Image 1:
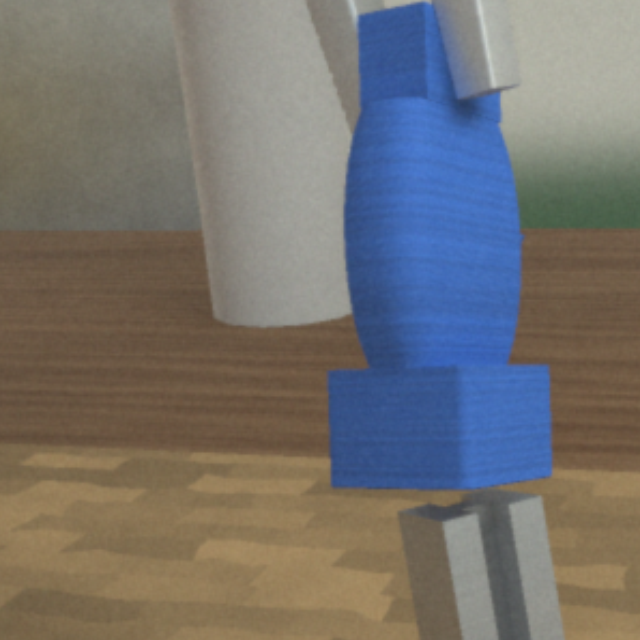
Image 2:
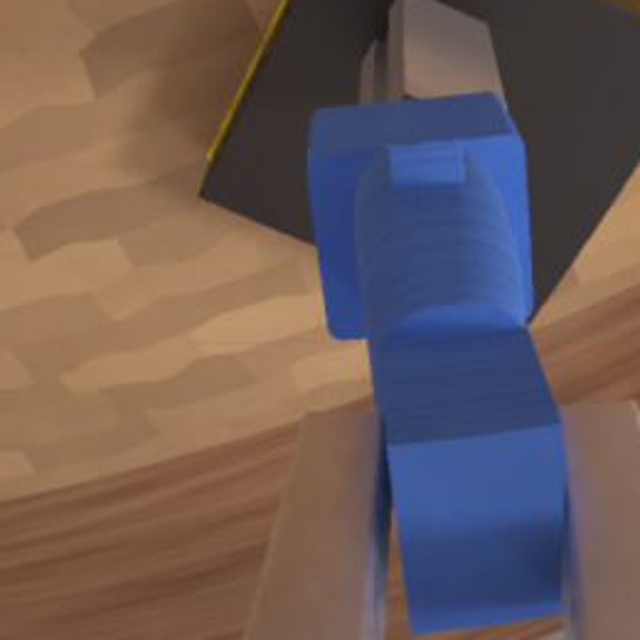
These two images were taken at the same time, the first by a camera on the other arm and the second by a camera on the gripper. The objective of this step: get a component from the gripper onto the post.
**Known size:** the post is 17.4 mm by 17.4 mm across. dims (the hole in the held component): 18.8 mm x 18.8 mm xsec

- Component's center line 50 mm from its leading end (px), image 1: [434, 167]
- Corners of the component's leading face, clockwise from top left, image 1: [325, 487], [423, 474], [556, 476], [469, 490]
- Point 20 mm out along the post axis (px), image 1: [447, 380]

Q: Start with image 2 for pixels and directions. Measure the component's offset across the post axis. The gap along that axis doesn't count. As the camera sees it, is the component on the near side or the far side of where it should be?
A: the far side

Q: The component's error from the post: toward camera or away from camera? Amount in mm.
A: Away from camera, 1.4 mm.

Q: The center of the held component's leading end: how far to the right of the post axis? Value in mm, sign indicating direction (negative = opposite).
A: -2.9
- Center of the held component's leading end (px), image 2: [413, 187]
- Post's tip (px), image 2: [432, 163]
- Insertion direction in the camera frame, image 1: [0.16, 0.98, 0.11]
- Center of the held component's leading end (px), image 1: [444, 481]
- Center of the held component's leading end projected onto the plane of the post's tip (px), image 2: [412, 172]

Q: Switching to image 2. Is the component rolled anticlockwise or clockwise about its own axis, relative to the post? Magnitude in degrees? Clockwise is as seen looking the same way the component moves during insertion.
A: Anticlockwise, 31.0°

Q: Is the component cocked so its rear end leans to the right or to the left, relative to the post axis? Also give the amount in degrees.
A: Right, 3.7°

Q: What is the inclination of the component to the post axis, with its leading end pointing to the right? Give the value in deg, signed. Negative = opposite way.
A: -3.7

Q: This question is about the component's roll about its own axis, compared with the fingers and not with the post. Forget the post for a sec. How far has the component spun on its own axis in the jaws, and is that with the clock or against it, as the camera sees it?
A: 2.3 degrees against the clock

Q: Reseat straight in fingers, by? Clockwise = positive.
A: +2.3°
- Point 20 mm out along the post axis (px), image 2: [437, 241]
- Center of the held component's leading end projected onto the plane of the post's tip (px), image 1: [448, 506]

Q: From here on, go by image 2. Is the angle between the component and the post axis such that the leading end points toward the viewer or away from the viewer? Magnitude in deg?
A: Away, 8.4°
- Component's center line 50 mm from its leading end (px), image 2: [451, 383]
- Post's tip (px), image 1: [468, 503]
